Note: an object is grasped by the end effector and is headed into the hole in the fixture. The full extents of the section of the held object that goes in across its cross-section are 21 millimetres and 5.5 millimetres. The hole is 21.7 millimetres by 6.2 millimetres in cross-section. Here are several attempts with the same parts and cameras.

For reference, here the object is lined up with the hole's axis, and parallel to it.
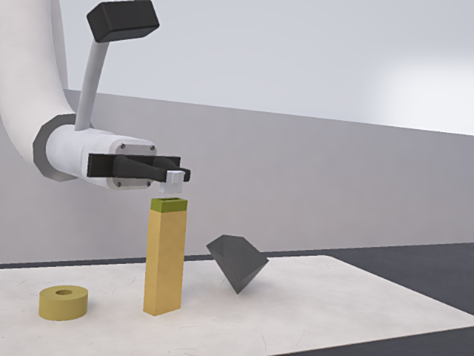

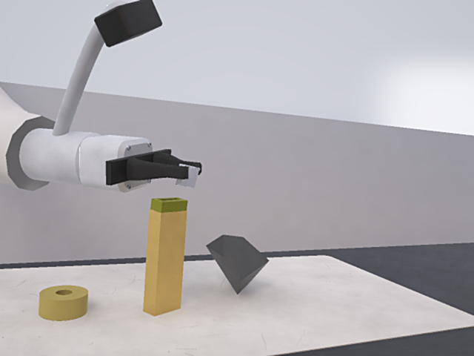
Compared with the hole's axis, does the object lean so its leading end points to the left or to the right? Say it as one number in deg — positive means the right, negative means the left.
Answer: -8
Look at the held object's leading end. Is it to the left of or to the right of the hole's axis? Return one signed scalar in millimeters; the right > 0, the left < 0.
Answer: +11.5
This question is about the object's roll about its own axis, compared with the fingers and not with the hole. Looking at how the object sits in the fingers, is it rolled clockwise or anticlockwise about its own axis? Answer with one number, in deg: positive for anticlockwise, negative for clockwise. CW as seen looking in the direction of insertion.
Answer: -13
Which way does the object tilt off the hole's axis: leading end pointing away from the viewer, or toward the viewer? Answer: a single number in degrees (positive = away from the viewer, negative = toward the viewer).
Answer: -4
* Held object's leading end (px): x=185, y=186
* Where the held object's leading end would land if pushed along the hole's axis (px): x=183, y=198
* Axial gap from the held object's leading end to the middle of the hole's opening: 11.1 mm

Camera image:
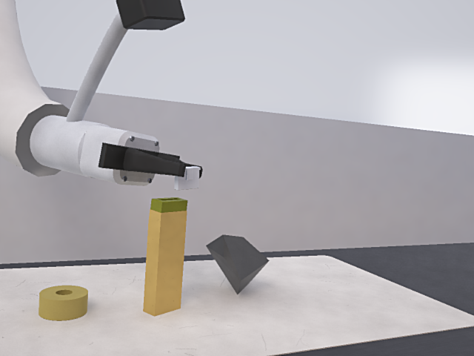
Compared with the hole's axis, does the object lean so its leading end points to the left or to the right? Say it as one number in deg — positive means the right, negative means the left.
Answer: +5
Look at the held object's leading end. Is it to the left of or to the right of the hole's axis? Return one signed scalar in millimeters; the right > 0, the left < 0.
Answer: +12.9
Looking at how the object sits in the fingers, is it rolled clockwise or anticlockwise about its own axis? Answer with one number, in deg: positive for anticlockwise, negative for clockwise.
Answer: -21
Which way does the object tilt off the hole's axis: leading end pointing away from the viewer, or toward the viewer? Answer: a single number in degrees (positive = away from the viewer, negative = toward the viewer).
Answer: +1
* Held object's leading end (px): x=186, y=188
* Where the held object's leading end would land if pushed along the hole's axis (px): x=185, y=202
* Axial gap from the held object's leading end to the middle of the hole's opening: 11.7 mm

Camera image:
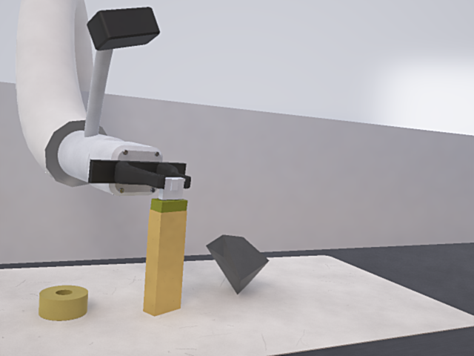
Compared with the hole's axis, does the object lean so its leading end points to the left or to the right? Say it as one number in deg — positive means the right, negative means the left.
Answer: 0
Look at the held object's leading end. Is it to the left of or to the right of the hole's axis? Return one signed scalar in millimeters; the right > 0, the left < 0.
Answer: +0.3
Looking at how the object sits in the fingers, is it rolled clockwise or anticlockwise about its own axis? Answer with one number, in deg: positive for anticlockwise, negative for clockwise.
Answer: 0
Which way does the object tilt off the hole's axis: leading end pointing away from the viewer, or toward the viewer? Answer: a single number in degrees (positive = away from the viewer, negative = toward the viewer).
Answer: 0
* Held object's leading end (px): x=170, y=199
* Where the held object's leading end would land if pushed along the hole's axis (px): x=170, y=199
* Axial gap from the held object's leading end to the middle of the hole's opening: 0.5 mm

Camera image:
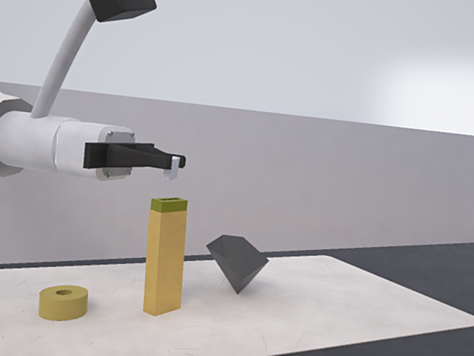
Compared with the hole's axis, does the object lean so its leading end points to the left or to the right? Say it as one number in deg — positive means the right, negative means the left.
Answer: -2
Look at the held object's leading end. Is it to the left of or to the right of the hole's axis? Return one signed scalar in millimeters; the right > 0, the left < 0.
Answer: -2.1
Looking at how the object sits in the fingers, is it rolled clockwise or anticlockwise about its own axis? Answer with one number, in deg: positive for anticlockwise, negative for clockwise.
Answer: +8
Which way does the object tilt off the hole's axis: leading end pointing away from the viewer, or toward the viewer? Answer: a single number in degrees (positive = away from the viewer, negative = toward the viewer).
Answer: +2
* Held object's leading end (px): x=169, y=179
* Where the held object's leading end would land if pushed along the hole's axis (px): x=167, y=199
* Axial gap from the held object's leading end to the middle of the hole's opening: 17.9 mm

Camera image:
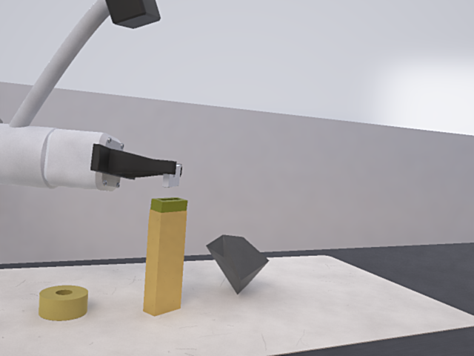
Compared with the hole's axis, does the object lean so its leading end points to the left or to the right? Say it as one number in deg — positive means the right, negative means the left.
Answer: 0
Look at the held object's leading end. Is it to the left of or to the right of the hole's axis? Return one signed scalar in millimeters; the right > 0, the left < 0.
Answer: -0.7
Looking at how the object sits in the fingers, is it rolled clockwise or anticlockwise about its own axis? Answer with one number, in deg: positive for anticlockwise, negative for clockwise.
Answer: -13
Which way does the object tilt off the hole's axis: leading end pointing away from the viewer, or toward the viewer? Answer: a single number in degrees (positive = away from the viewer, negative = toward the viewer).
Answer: -2
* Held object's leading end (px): x=170, y=186
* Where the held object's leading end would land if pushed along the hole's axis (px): x=169, y=200
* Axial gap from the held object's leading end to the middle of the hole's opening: 12.0 mm

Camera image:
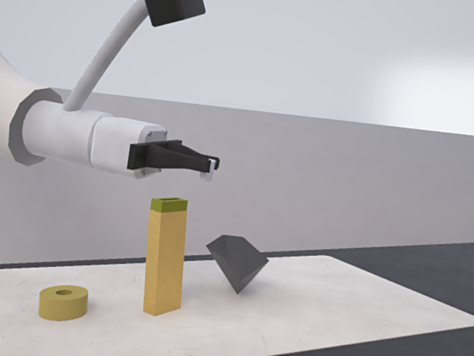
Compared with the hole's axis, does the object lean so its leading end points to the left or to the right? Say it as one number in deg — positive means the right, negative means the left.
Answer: -4
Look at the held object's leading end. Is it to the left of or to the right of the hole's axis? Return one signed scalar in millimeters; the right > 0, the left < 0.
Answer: +28.1
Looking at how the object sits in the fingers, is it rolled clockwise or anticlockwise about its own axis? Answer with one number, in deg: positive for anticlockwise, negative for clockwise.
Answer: 0
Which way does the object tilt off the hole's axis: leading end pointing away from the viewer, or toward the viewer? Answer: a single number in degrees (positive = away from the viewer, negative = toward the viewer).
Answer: +2
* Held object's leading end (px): x=205, y=181
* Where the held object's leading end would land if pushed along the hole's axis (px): x=202, y=202
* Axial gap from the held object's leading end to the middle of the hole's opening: 18.7 mm
